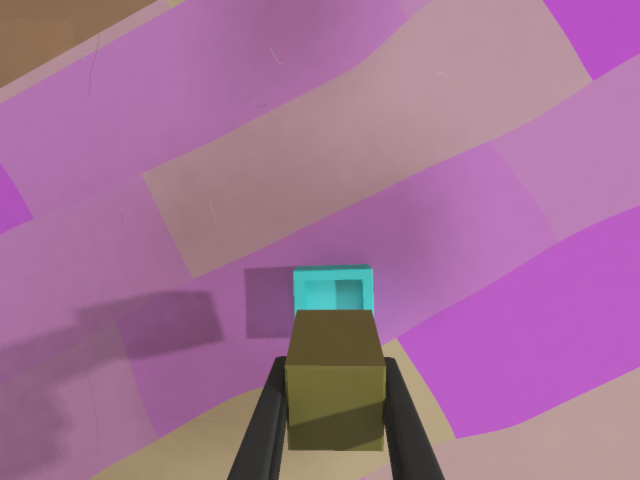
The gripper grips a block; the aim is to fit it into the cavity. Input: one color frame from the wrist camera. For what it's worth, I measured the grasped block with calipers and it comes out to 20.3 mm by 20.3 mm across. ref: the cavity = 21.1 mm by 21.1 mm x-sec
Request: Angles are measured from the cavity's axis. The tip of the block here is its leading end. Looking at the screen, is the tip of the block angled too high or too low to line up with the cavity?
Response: Too high
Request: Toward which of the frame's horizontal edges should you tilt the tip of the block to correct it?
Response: Toward the bottom edge
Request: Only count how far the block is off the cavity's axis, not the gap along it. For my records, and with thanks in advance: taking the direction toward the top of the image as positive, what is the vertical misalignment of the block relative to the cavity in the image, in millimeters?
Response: -3.1 mm
